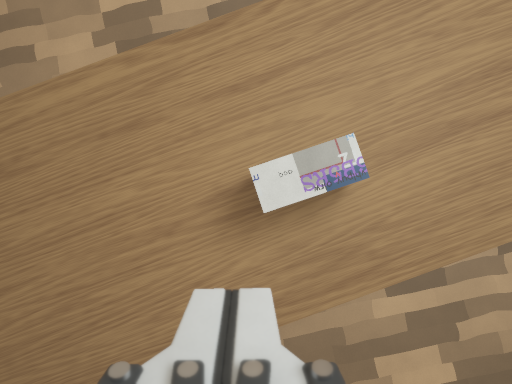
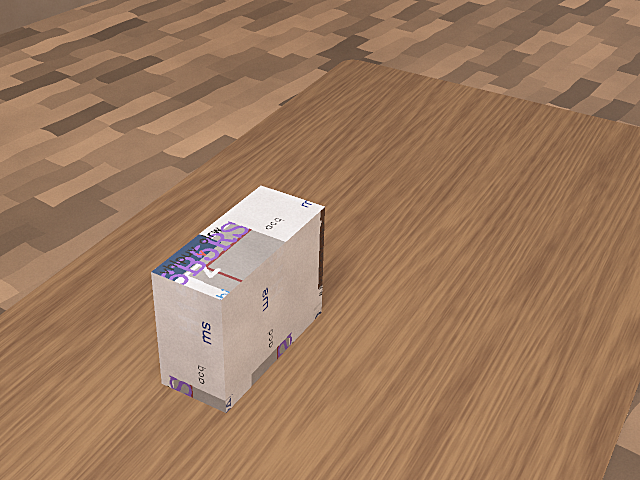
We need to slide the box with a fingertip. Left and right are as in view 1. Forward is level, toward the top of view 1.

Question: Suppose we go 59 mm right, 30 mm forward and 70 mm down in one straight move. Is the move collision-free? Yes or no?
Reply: Yes
